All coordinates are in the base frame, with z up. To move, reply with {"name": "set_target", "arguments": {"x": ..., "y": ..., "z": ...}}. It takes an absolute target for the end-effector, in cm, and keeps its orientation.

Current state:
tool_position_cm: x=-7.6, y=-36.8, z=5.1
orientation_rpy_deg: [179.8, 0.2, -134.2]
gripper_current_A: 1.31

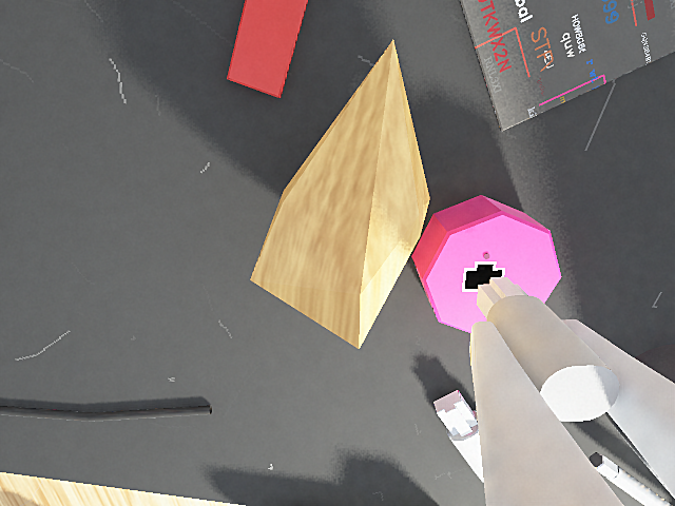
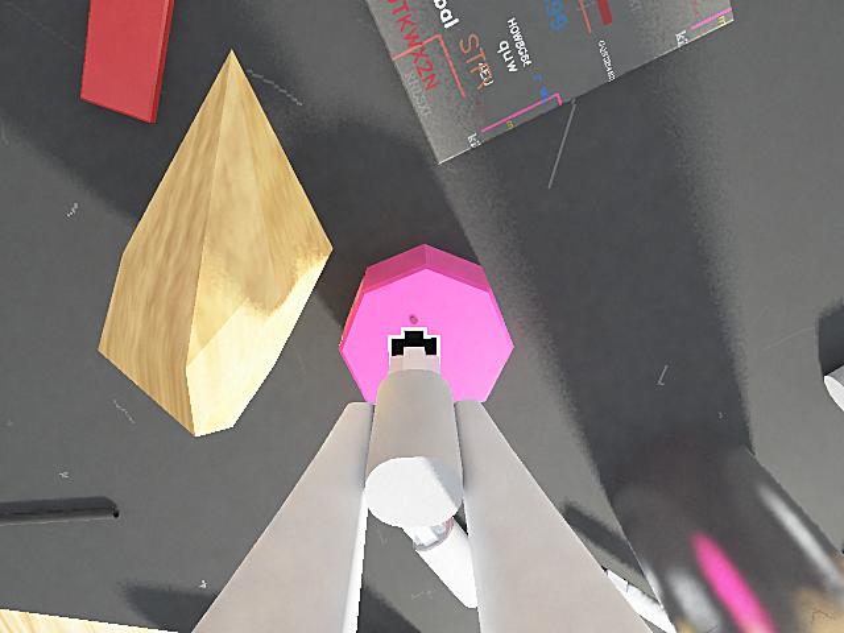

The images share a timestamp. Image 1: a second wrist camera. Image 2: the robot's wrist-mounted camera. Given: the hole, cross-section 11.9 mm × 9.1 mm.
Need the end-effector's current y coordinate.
-36.8 cm
